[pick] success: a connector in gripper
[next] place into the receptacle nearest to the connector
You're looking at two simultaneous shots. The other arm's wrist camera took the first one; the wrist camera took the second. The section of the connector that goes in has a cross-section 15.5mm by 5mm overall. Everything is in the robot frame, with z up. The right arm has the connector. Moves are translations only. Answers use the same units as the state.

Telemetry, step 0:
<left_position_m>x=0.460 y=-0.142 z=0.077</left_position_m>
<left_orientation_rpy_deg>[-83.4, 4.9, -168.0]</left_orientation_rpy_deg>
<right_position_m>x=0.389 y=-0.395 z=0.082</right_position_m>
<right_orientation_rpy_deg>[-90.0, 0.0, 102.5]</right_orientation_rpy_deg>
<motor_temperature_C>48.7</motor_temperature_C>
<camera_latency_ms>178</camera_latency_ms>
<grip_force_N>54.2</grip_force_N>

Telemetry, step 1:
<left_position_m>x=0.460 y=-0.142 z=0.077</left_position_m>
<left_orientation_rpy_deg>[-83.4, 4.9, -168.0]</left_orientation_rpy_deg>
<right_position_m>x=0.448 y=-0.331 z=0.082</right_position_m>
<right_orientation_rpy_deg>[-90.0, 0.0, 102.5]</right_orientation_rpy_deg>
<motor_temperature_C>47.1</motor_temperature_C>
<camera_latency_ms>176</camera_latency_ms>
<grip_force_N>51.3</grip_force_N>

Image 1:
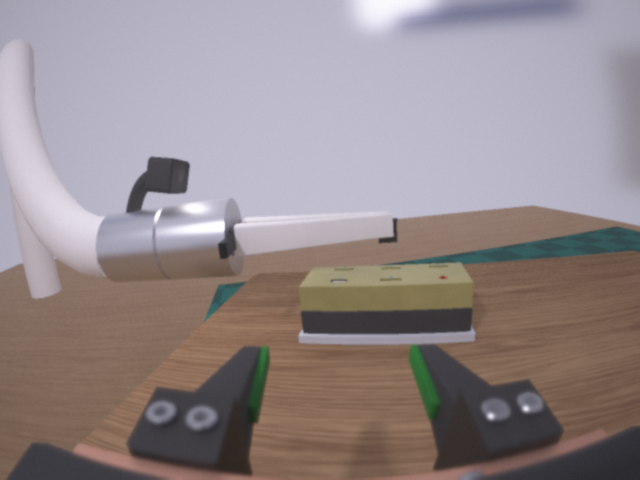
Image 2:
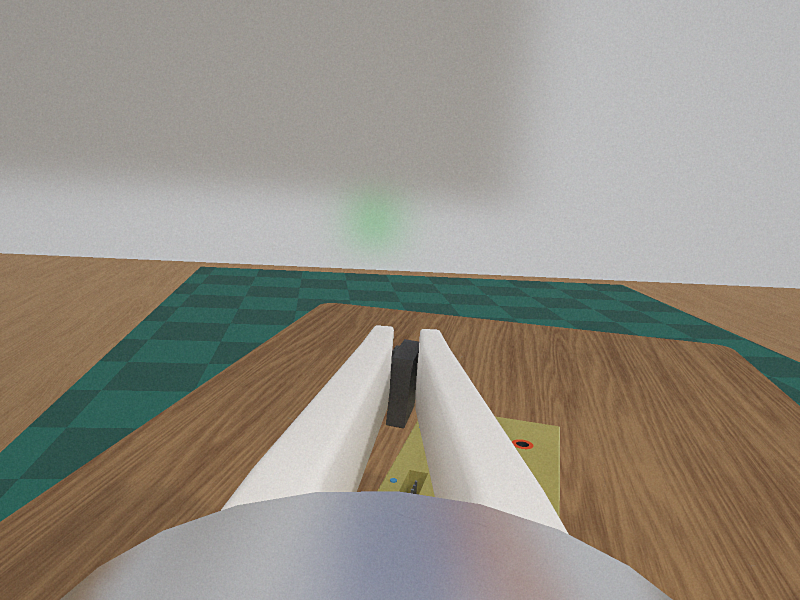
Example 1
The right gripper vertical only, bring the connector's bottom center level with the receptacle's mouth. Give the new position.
x=0.448 y=-0.331 z=0.061
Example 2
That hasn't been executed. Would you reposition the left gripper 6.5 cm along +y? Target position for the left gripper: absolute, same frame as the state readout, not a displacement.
x=0.460 y=-0.077 z=0.077
